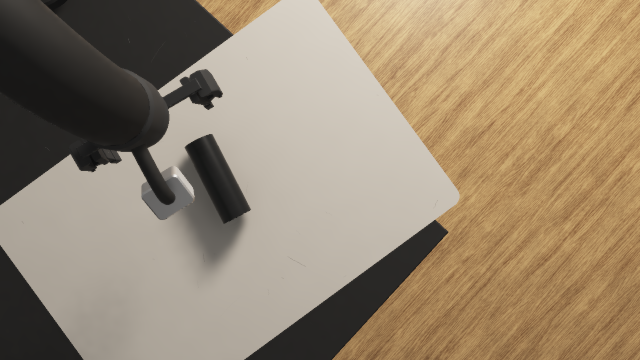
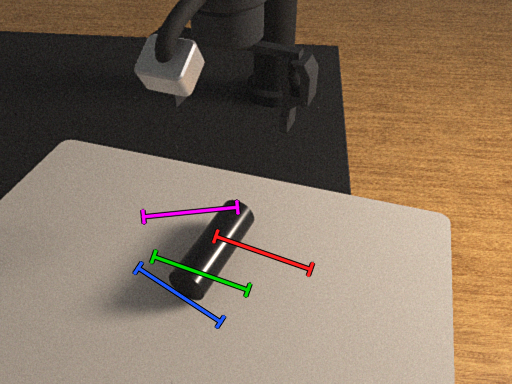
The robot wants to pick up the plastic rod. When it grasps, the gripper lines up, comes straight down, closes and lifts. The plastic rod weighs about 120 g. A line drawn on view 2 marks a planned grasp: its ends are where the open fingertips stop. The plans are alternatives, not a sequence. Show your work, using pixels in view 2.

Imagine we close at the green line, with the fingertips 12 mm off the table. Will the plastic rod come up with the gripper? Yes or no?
Open fingertips: (153, 256) and (247, 290)
Way in: clear.
The fingers overlap it by 27 mm from their tips.
Width at the pads: 40 mm
Once gripped, the pads press on it head-on.
Weight: about 120 g
Center of mass: (214, 247), 30 mm horizontally from the middle of where it's gripped
The pads can hold that.
Answer: Yes

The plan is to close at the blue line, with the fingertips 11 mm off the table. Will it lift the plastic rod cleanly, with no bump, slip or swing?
Open fingertips: (138, 268) and (220, 321)
Way in: clear.
The fingers overlap it by 29 mm from their tips.
Width at the pads: 39 mm
Once gripped, the pads press on it head-on.
Weight: about 120 g
Center of mass: (214, 247), 54 mm horizontally from the middle of where it's gripped
The pads can hold that.
Answer: Yes.
